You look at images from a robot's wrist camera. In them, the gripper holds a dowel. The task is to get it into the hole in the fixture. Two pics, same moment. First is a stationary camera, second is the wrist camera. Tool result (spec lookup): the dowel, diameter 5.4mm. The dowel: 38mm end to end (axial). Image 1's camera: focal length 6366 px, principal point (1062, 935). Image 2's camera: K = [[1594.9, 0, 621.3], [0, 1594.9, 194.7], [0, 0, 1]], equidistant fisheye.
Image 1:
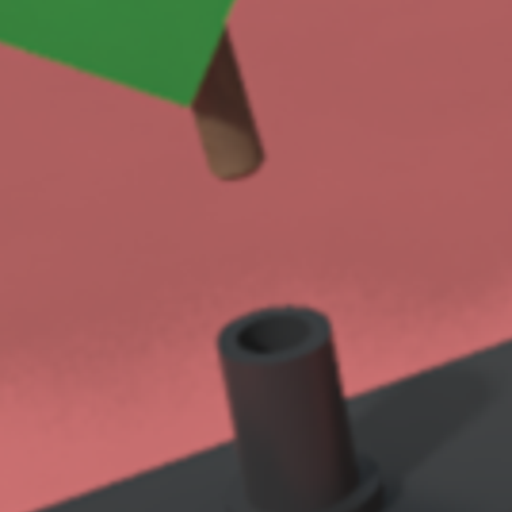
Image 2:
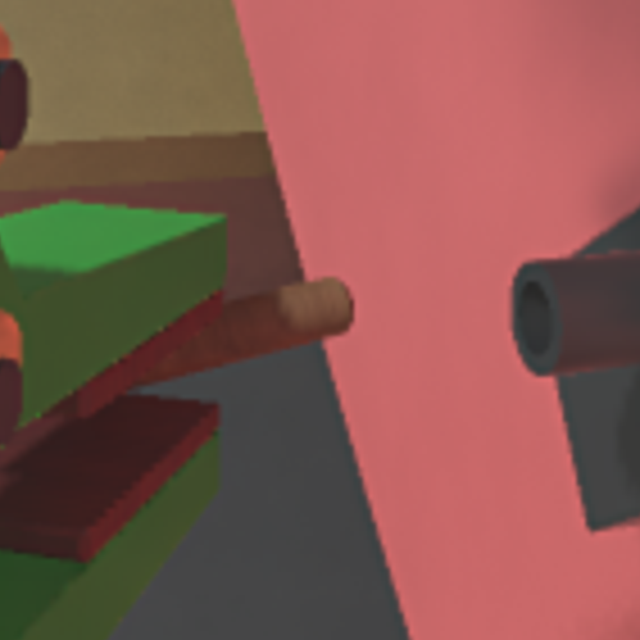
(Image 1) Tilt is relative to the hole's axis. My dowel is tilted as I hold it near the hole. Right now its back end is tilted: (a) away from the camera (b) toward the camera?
a
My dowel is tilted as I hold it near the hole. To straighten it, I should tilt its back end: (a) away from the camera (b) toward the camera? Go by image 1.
b
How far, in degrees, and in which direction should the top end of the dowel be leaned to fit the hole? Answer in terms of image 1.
6° to the right
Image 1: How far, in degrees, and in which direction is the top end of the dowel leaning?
6° to the left
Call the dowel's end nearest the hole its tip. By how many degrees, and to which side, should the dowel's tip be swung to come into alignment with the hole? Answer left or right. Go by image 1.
6 degrees, left
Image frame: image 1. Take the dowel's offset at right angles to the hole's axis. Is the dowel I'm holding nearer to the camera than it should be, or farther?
It's nearer than it should be.
